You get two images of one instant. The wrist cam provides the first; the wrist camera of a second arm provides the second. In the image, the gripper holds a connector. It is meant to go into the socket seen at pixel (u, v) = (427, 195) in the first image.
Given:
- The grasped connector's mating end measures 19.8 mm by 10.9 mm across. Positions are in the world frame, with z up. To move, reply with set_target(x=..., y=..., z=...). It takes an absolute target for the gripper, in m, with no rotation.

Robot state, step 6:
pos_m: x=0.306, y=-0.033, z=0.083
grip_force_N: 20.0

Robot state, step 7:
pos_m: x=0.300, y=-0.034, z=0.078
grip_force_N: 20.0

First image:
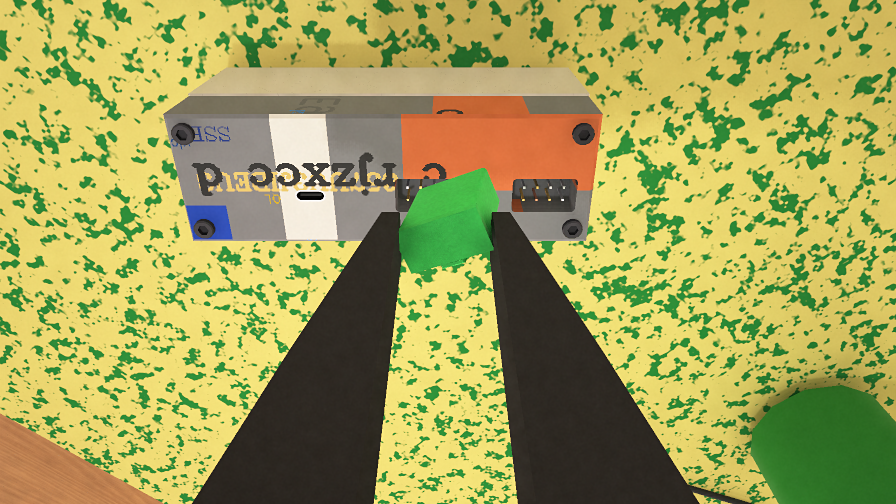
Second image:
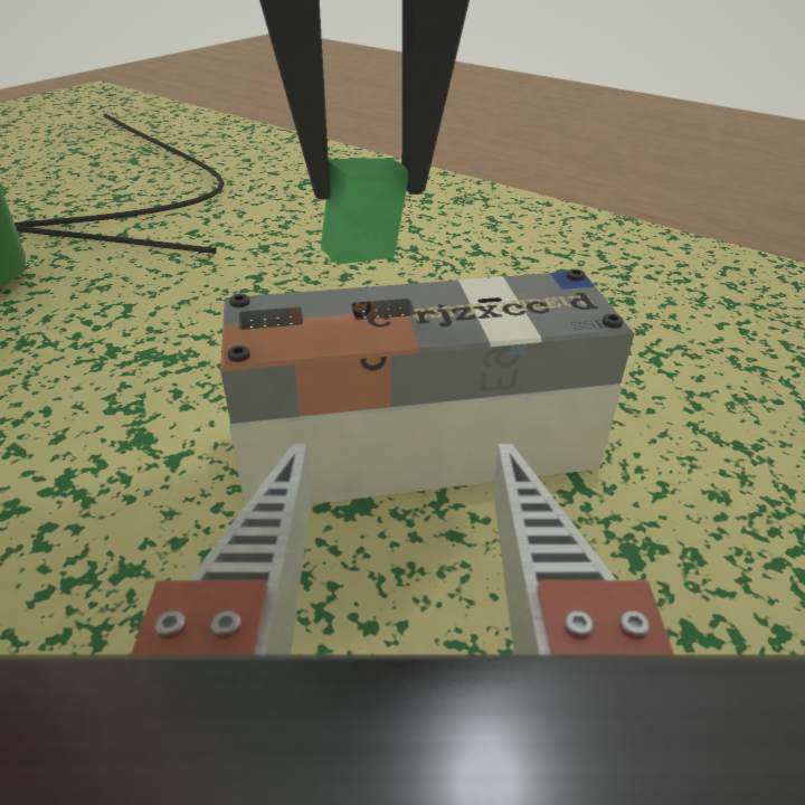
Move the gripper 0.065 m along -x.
set_target(x=0.235, y=-0.034, z=0.078)
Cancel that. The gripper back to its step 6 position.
set_target(x=0.306, y=-0.033, z=0.083)
